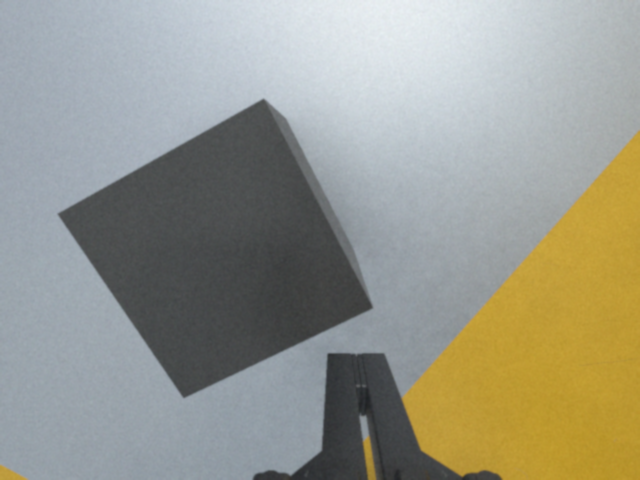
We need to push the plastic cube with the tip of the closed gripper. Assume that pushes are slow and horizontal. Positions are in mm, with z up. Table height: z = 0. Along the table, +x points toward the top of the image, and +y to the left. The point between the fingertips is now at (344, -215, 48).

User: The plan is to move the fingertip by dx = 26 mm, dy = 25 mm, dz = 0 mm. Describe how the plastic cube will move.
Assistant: It slides along with almost no turn.

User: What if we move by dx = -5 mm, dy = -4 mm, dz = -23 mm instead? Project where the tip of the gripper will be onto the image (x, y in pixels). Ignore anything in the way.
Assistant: (361, 345)

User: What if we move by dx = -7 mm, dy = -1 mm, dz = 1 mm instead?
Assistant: (357, 387)
